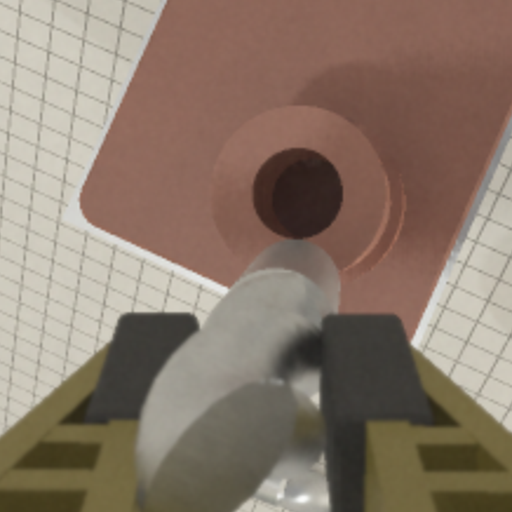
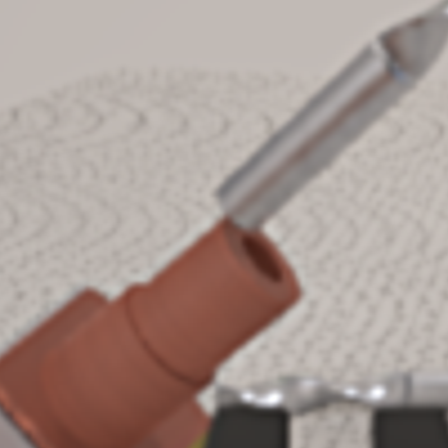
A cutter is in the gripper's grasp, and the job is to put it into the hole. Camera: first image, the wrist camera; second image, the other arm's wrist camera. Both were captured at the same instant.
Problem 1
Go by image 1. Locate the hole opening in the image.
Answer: (297, 193)

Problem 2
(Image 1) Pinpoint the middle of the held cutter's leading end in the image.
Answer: (294, 284)

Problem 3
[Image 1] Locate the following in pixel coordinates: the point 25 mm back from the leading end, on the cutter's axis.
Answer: (285, 304)

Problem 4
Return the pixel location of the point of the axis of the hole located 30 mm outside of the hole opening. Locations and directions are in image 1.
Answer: (275, 185)

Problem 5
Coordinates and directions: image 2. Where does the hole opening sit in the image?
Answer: (262, 258)

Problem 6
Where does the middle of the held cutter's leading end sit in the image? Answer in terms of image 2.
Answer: (234, 212)

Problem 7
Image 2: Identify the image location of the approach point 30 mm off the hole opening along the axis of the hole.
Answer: (363, 174)

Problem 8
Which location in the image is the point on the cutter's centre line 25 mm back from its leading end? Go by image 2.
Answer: (314, 137)

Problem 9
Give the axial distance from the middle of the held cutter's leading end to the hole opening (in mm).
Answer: 4.1

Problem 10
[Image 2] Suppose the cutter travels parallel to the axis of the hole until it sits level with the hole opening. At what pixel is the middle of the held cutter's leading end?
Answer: (221, 223)

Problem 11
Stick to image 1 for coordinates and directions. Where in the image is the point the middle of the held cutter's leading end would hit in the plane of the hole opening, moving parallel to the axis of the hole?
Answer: (296, 283)

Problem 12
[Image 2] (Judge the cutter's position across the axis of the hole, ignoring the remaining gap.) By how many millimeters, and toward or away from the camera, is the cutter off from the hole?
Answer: 5.6 mm toward the camera.

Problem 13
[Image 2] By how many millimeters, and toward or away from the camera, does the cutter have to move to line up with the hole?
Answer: 5.6 mm away from the camera.

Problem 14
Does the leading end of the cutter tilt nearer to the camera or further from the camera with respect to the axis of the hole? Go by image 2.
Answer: Further

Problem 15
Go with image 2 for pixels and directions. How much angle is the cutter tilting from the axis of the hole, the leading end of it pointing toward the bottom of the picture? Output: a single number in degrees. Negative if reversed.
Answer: 2

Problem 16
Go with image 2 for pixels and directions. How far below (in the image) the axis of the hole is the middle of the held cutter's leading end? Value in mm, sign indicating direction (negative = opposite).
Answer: -11.7

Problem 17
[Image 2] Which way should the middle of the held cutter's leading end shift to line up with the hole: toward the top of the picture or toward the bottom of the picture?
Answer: Down
